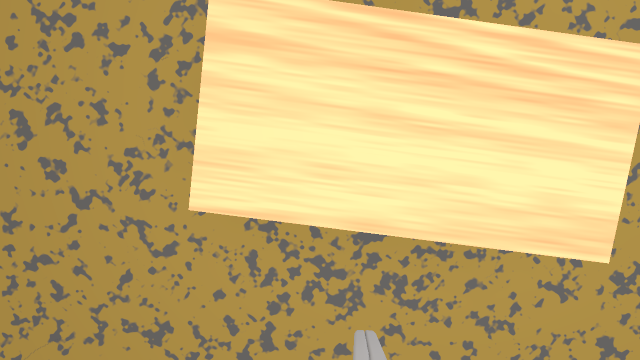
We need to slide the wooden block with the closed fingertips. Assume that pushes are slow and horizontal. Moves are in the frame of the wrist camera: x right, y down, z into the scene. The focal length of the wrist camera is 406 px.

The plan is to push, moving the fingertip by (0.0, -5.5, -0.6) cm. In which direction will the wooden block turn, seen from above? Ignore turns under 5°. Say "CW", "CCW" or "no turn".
CW

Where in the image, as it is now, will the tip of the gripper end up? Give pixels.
(365, 161)

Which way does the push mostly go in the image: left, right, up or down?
up

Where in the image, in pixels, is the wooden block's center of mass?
(392, 130)

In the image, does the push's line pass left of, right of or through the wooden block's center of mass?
Left of it
